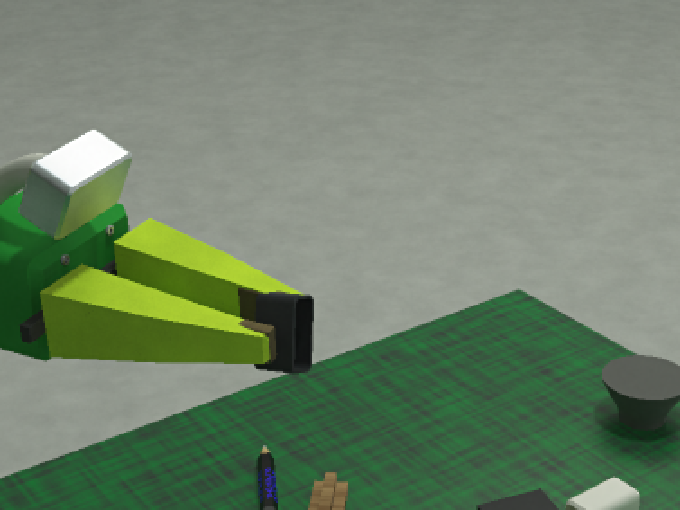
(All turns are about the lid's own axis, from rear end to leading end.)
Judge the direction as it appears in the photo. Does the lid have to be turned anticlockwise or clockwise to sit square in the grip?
Anticlockwise
